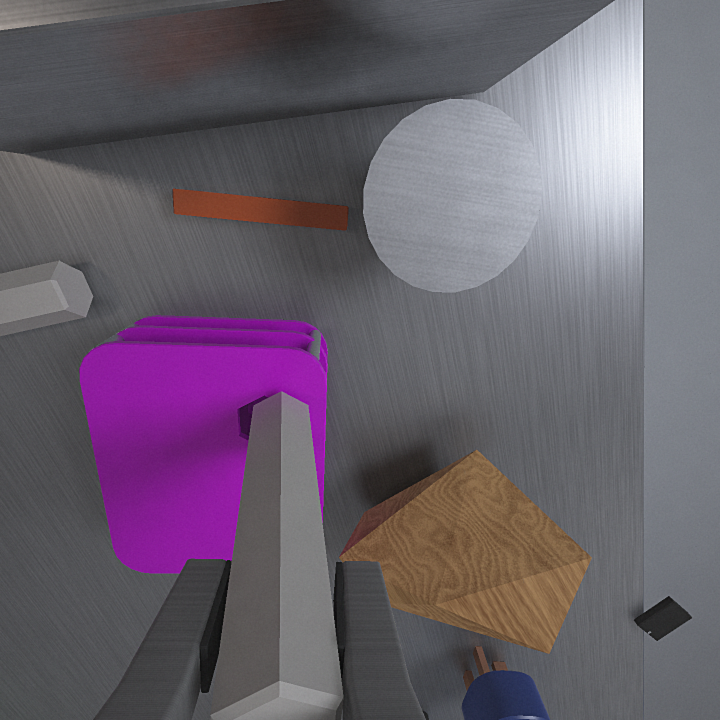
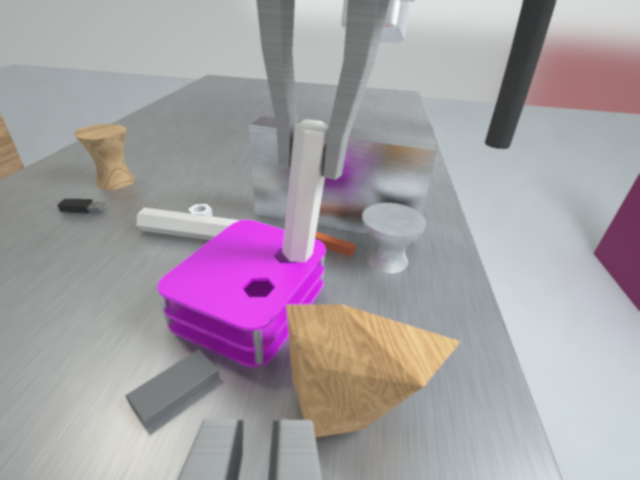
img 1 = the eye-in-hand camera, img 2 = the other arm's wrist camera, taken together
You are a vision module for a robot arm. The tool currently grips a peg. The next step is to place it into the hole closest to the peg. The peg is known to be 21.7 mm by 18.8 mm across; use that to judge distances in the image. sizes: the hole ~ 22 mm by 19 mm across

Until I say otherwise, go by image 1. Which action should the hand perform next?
Swing the peg's tail end 6° to the left, pivoting on its tip. Shift the peg 4.9 mm to the left and 4.3 mm away from the viewer. Then guide it straight in.
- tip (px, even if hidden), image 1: (280, 417)
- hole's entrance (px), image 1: (265, 423)
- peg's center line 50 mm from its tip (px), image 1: (280, 516)
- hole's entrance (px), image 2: (288, 255)
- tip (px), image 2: (297, 254)
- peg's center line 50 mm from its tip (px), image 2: (304, 195)
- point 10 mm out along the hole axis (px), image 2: (288, 244)
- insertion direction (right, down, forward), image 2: [-0.05, 0.82, 0.57]
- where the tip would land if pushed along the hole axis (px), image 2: (297, 255)
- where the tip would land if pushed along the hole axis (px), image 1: (281, 415)
